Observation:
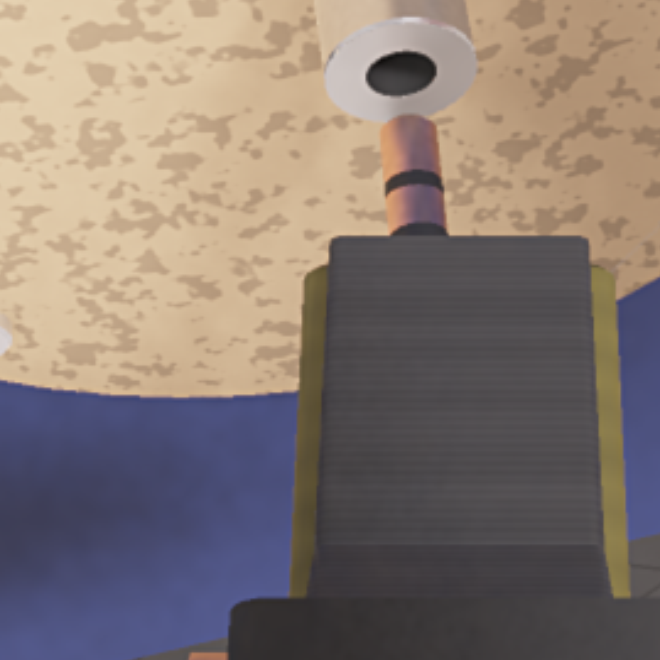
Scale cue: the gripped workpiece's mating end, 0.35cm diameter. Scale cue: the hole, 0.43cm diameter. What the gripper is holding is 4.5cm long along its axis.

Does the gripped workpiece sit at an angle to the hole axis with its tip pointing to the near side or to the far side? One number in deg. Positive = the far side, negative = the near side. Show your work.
If it were straight, the gripped workpiece would be seen about 53° from end-on
It's seen about 58° from end-on
Its rear end leans 58 - 53 = 5° to the far side, so its tip points to the near side
Final answer: -5
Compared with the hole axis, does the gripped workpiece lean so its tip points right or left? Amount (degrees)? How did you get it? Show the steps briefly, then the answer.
Tip at (407, 124)
10 mm back along its center line: (421, 271)
If it were straight, that would be at (429, 263)
The difference has a component of 9.2 px left
At about 17.3 px/mm, that's 9.2 / 17.3 = 0.5 mm
Its rear end leans asin(0.5 / 10) = 3° that way, so its tip points right
Final answer: Right, 3 deg
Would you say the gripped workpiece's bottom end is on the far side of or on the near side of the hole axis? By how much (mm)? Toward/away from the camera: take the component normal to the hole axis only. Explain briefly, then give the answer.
Tip at (407, 124), hole at (401, 73)
Gap along the axis ≈ 1.5 mm
Pushed straight in, it lands at (404, 105)
Its miss has a component of 31.8 px to the far side
Scale that way ≈ 10.43 px/mm
Offset = 31.8 / 10.43 = 3.0 mm
Final answer: Far side, 3.0 mm
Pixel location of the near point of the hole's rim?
(397, 50)
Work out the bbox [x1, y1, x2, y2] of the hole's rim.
[365, 50, 436, 96]
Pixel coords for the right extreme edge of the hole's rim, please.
(436, 68)
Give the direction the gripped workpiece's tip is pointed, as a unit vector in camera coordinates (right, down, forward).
[-0.09, -0.91, 0.40]
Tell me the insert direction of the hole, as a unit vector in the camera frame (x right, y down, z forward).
[-0.14, -0.87, 0.47]
